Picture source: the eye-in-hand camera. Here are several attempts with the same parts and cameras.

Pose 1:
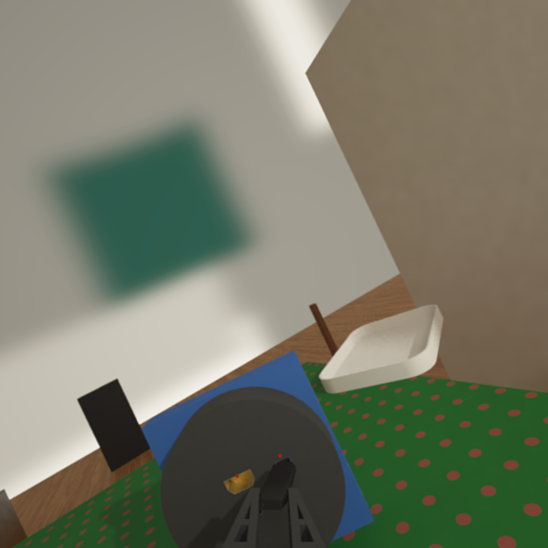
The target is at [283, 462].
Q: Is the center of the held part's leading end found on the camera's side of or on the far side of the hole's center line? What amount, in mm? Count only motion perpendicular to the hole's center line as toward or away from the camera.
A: camera's side, 0.5 mm

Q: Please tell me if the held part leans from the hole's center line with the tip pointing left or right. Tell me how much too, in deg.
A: right, 10.1°

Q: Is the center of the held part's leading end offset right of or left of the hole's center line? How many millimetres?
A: right, 1.7 mm

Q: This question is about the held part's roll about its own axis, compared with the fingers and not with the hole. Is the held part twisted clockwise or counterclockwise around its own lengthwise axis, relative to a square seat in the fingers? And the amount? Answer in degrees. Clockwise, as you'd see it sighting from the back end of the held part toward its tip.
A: counterclockwise, 4.9°

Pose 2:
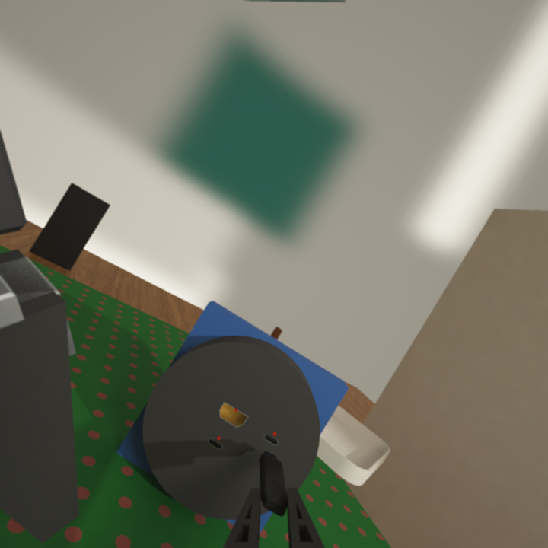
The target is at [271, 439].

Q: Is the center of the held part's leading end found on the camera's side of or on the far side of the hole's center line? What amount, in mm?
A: far side, 3.9 mm

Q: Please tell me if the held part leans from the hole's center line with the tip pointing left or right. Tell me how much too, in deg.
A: left, 3.1°

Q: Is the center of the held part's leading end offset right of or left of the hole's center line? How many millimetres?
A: left, 0.4 mm

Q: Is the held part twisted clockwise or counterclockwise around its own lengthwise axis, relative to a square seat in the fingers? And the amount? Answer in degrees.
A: clockwise, 29.1°

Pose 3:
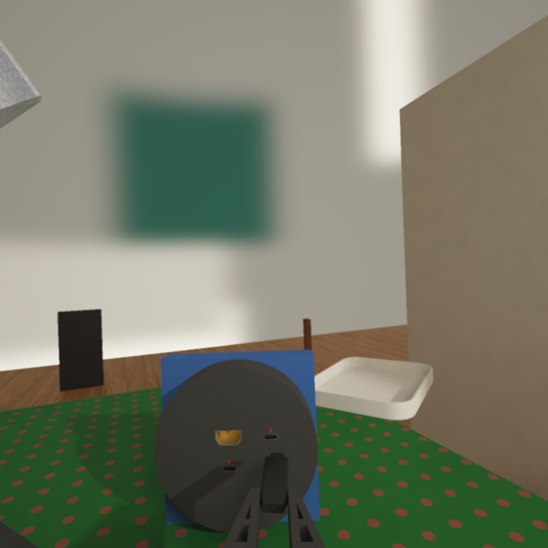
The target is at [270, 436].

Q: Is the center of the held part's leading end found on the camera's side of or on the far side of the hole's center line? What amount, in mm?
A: camera's side, 2.3 mm

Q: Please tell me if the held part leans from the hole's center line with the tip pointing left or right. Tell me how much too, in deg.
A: right, 1.9°

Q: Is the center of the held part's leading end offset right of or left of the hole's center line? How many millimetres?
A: right, 4.6 mm

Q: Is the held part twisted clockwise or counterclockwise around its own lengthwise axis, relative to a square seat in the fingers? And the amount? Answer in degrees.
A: 0.0°

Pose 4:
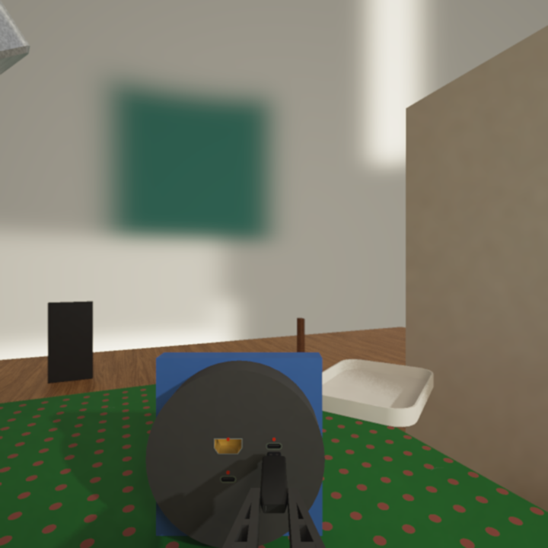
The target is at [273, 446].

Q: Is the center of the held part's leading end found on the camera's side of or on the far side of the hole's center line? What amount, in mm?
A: 0.0 mm

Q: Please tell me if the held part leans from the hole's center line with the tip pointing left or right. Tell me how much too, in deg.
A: 0.0°

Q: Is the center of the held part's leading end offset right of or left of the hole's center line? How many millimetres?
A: 0.0 mm

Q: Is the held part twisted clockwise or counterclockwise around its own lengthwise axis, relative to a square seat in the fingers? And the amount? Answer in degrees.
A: 0.0°

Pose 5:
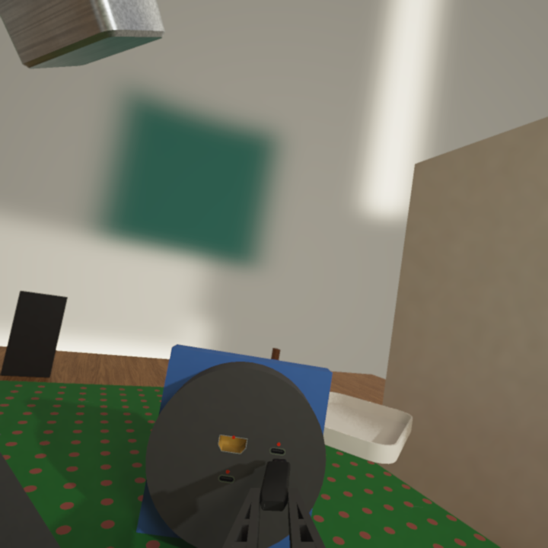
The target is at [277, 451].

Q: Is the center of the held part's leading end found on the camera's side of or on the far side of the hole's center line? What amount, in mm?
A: far side, 1.3 mm

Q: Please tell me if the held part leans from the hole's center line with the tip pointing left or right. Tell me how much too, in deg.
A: right, 7.7°

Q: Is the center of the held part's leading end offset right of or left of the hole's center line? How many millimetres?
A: right, 0.2 mm

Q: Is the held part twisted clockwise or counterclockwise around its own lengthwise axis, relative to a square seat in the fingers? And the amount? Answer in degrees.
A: counterclockwise, 0.1°

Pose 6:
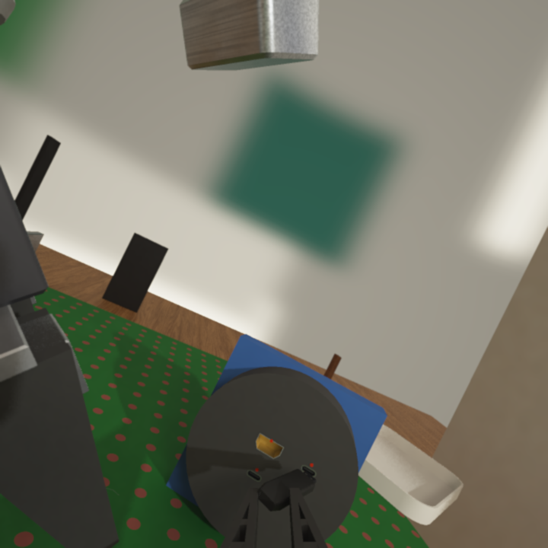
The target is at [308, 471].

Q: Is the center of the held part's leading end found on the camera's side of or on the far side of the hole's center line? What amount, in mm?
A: camera's side, 4.9 mm

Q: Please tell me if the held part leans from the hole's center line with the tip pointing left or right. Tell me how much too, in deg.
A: right, 24.0°

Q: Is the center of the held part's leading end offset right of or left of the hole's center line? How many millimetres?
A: right, 1.4 mm

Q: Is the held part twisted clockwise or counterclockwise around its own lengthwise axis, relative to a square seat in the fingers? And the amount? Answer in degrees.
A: clockwise, 30.7°

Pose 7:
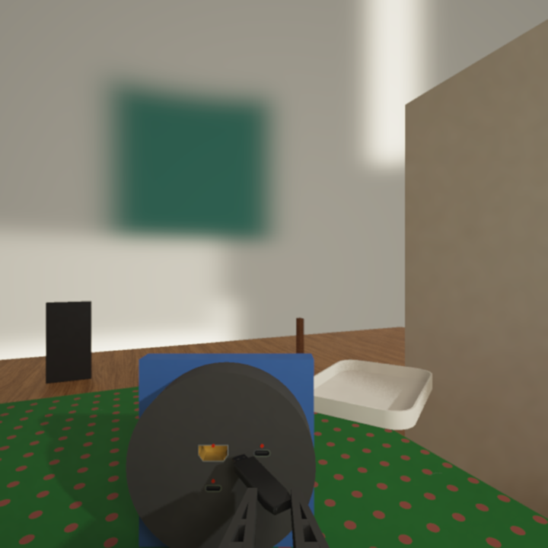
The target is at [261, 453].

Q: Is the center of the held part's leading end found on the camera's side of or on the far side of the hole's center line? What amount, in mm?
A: far side, 3.0 mm

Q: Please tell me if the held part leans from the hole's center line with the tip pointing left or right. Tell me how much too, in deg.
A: left, 30.9°

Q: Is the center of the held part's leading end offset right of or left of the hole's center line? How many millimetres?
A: left, 12.9 mm

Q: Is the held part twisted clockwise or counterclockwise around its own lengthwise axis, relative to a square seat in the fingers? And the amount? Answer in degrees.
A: counterclockwise, 1.0°

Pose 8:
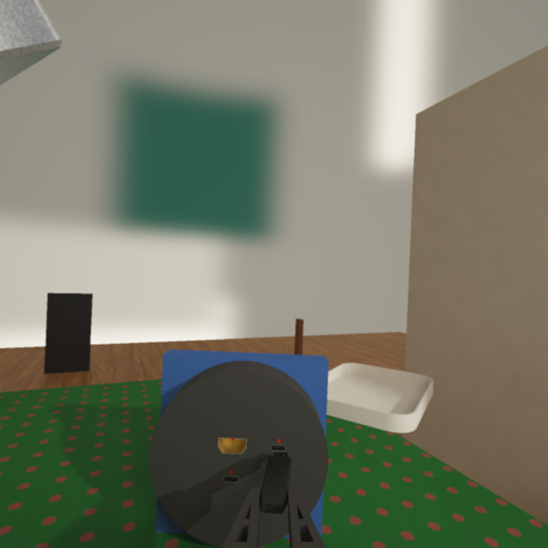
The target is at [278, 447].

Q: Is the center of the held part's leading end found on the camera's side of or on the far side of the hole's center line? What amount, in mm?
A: camera's side, 1.0 mm

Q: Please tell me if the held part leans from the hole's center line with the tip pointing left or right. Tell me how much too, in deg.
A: right, 6.2°

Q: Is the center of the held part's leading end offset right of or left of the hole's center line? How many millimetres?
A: right, 1.7 mm

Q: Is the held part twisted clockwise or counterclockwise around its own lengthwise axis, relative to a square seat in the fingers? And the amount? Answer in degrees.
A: 0.0°
